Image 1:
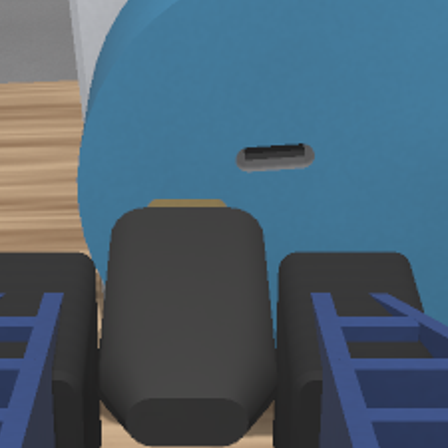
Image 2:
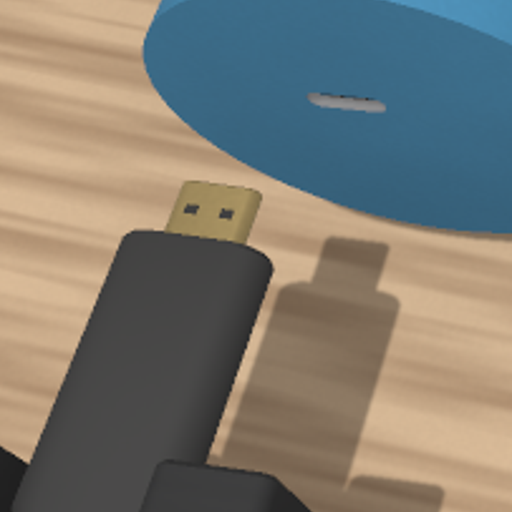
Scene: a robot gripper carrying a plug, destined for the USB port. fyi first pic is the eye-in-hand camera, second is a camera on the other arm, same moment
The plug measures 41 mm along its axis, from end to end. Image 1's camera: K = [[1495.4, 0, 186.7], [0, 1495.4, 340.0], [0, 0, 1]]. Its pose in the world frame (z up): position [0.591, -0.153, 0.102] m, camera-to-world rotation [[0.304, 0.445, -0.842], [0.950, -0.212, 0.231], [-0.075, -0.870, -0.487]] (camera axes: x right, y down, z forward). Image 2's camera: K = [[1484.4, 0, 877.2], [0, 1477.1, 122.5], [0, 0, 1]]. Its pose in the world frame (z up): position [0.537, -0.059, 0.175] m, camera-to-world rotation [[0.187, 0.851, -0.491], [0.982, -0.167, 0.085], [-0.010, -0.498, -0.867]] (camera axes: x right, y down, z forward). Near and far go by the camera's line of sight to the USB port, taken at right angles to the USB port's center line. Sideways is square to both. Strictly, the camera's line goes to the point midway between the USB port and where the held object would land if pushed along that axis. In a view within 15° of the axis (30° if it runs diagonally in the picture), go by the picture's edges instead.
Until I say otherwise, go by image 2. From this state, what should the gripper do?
Roll the plug 4 degrees anticlockwise, as seen from its rear end. Shift the plug 8.5 mm to the right and 4.7 mm nearer to the camera. Then push it straight in.
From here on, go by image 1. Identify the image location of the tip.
(187, 208)
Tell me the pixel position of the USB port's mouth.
(275, 157)
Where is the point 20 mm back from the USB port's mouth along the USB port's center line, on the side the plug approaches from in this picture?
(285, 235)
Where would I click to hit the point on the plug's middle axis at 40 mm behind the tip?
(187, 416)
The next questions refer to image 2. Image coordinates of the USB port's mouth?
(346, 102)
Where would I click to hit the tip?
(223, 188)
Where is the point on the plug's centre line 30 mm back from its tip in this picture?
(116, 468)
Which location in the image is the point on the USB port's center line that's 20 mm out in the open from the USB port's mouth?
(287, 271)
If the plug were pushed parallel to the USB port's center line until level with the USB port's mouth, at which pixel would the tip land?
(259, 94)
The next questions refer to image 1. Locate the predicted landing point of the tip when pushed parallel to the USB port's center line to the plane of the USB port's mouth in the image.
(187, 165)
